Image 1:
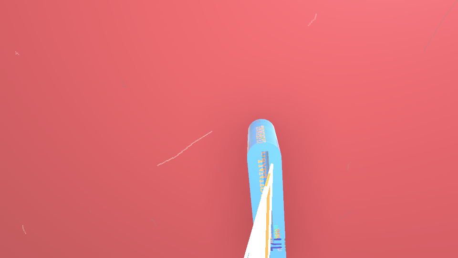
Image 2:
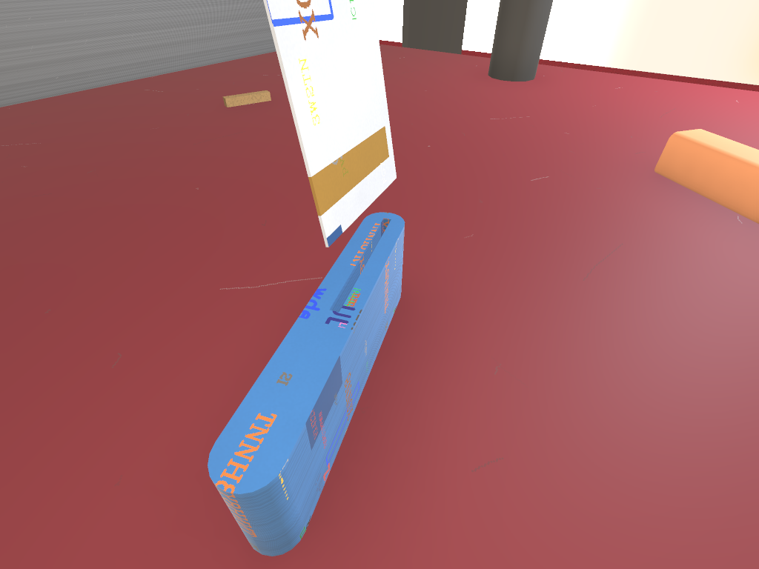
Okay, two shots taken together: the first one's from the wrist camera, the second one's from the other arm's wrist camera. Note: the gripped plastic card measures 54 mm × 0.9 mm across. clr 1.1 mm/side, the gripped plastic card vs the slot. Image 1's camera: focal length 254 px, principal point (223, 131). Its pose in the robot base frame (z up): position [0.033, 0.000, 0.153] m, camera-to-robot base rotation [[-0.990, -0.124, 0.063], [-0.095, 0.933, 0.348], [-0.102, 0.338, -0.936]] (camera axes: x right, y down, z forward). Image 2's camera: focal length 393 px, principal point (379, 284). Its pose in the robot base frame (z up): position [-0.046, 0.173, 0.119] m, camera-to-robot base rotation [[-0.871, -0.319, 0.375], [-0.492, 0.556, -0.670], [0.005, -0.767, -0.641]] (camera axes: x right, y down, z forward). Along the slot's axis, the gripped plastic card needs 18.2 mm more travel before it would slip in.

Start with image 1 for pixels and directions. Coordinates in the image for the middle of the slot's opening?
(268, 200)

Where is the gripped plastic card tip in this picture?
(270, 218)

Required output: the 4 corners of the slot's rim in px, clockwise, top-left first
(261, 151), (268, 151), (274, 242), (268, 243)

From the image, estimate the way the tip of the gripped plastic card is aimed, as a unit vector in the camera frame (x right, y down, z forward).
[0.29, -0.29, 0.91]

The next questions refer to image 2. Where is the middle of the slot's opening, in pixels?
(364, 258)

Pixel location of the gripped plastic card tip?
(366, 207)

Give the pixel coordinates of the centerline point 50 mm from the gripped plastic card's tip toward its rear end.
(334, 26)

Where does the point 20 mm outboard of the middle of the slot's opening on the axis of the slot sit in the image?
(363, 207)

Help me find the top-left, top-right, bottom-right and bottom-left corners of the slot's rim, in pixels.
(383, 218), (391, 219), (339, 312), (329, 309)

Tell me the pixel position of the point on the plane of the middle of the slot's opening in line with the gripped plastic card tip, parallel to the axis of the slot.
(367, 253)

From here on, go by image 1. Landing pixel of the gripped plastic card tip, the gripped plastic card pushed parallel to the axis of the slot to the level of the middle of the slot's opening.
(267, 195)

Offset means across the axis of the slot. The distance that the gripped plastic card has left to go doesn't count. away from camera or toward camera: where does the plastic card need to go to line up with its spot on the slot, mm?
away from camera, 3.1 mm

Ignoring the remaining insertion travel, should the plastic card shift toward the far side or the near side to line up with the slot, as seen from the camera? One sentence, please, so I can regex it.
It should shift toward the far side.

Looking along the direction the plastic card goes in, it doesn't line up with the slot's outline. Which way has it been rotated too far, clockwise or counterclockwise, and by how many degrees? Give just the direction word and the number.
clockwise 5

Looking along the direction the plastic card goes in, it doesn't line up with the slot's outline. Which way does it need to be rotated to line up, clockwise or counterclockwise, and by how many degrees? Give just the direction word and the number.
counterclockwise 5

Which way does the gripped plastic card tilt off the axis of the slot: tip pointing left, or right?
right

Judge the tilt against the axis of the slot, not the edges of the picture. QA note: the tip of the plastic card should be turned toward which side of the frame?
Left

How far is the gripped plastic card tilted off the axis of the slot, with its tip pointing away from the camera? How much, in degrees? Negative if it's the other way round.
+4

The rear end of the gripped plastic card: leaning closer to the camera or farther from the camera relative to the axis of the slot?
closer

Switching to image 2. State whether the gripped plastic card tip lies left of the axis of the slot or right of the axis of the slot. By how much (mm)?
right, 1.0 mm
